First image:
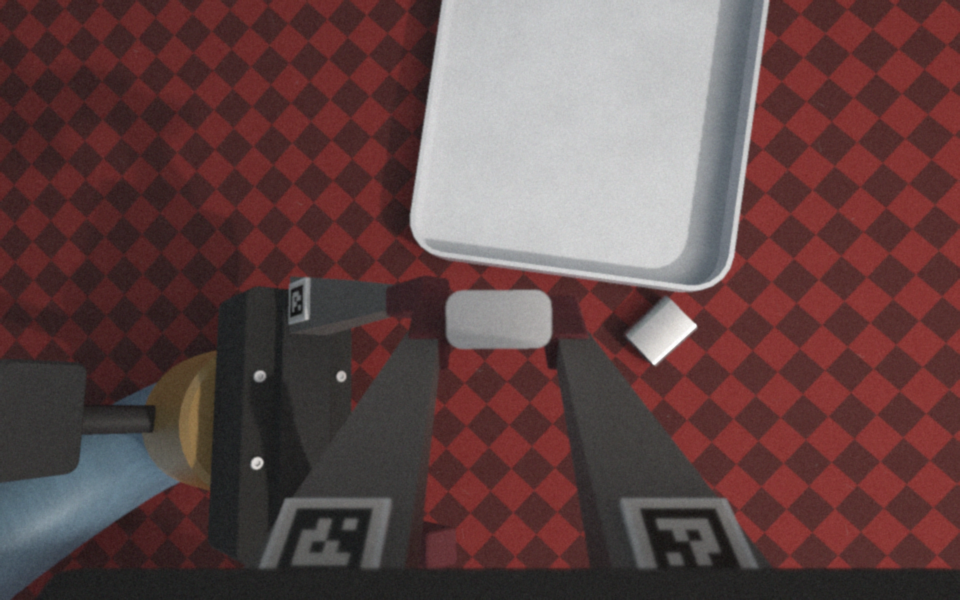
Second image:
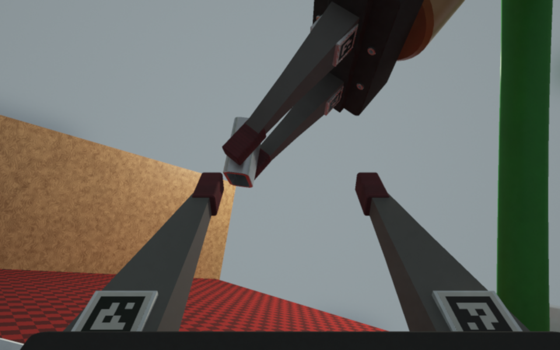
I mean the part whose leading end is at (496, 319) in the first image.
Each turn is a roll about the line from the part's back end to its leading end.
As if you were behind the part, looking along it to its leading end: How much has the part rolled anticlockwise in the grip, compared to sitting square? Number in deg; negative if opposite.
0
